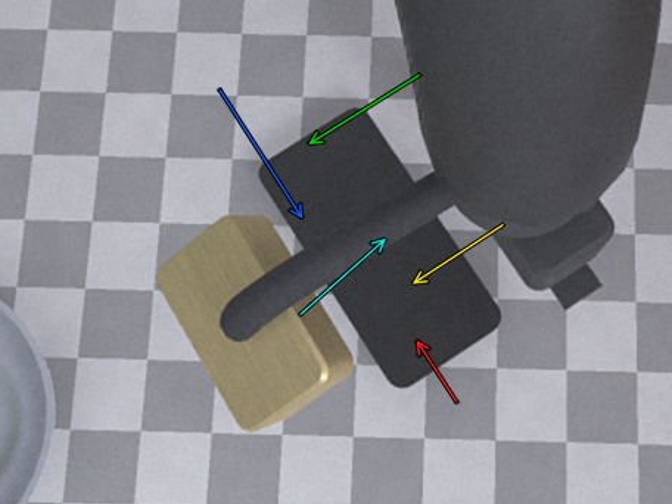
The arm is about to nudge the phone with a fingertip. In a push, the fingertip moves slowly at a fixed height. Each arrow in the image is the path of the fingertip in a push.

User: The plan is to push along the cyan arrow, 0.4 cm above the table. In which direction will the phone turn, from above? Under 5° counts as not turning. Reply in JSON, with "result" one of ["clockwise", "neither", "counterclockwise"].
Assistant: {"result": "neither"}
